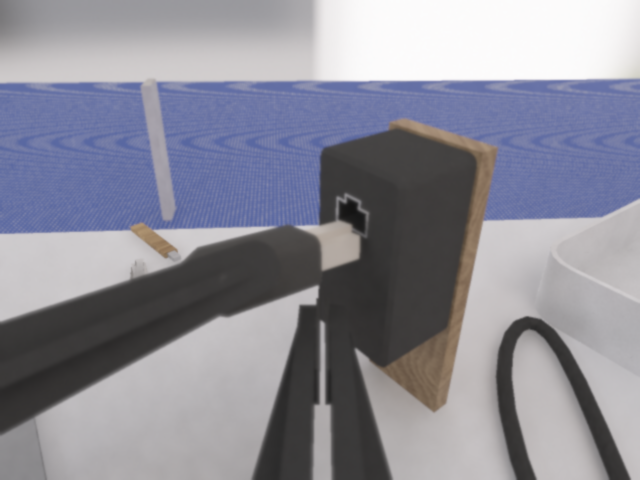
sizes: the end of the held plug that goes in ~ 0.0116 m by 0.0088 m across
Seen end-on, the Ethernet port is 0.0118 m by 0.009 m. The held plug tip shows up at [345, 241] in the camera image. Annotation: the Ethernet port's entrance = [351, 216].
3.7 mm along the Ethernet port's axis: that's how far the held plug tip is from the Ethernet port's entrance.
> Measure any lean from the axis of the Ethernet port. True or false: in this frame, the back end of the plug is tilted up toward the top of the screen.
True
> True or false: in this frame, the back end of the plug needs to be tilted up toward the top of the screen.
False
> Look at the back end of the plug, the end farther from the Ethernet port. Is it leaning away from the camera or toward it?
Toward it
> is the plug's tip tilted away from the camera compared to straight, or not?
yes
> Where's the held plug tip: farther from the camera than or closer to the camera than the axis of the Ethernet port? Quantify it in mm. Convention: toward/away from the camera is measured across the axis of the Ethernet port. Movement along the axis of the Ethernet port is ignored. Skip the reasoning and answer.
Farther, 1.9 mm
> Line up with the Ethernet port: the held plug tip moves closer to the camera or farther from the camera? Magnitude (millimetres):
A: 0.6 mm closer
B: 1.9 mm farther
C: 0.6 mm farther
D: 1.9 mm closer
D
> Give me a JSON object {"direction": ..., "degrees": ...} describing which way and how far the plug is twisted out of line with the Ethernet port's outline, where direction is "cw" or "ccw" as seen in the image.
{"direction": "ccw", "degrees": 8}
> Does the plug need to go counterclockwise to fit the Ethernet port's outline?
No
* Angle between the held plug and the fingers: 7°
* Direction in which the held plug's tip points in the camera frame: [0.78, -0.23, 0.59]
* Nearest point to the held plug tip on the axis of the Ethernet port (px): [341, 220]
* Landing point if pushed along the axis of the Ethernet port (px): [355, 237]
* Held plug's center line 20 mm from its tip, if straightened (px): [288, 265]
